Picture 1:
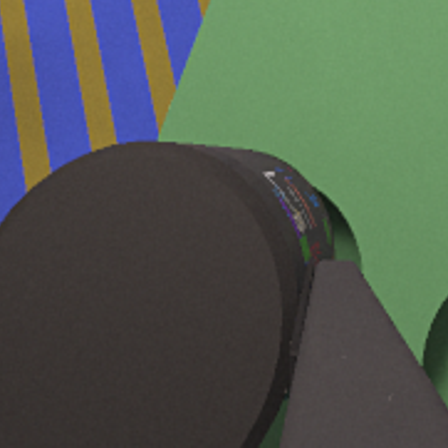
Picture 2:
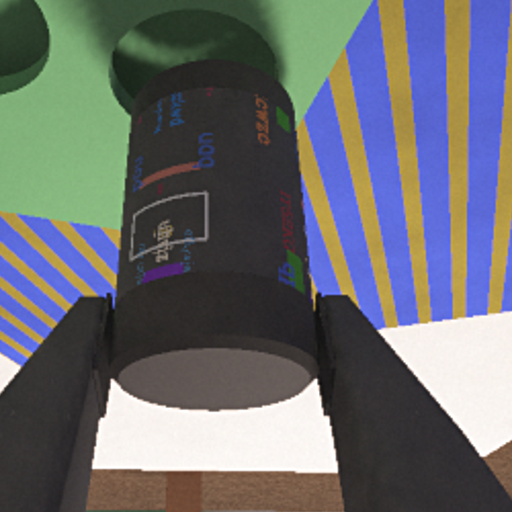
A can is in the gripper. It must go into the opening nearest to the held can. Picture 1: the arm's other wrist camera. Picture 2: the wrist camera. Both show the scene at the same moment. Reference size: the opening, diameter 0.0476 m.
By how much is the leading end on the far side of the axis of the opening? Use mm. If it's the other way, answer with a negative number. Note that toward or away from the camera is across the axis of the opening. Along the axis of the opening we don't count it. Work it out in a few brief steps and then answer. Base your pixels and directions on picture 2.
Picture 2: leading end at (212, 115), opening at (193, 80)
Picture 1: leading end at (234, 257), opening at (261, 283)
Let g be the gap along the axis, d the offset away from picture 2's camera, and s the offset to the right in picture 2
s ≈ 5.4 mm
In picture 2 it looks 9.6 mm out along the axis: 0.68 g + 0.74 d - 0.02 s = 9.6
In picture 1 it looks 0.5 mm out along the axis: 0.22 g - 0.73 d + 0.65 s = 0.5
Solving: g = 7.4 mm, d = 6.3 mm
Answer: 6.3
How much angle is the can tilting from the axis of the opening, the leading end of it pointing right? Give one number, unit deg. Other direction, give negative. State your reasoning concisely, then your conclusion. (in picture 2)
Leading end at (212, 115)
50 mm back along its center line: (213, 271)
If it were straight, that would be at (214, 267)
The difference has a component of 0.5 px left
At about 4.16 px/mm, that's 0.5 / 4.16 = 0.1 mm
Its back end leans asin(0.1 / 50) = 0° that way
Answer: 0
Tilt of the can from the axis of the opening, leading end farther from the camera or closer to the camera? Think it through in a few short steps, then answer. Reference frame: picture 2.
Leading end at (212, 115)
50 mm back along its center line: (213, 271)
If it were straight, that would be at (214, 267)
The difference has a component of 3.7 px farther from the camera
At about 2.11 px/mm, that's 3.7 / 2.11 = 1.8 mm
Its back end leans asin(1.8 / 50) = 2° that way, so its leading end points closer to the camera
Answer: Closer
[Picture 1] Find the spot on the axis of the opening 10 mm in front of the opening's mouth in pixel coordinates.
(254, 292)
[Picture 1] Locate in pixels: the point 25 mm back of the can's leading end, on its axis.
(210, 272)
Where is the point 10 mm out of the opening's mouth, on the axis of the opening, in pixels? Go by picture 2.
(193, 106)
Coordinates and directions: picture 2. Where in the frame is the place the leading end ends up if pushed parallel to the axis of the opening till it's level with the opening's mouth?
(212, 97)
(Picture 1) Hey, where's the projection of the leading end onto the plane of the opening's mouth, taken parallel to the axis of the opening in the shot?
(240, 253)
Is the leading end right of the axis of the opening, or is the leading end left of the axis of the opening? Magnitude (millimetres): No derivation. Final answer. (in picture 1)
5.3 mm left
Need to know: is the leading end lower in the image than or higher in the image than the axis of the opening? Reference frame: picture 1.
Higher
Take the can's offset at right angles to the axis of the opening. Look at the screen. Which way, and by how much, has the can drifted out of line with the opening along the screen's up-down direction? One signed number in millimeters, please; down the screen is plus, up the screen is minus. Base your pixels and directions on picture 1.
-6.4 mm
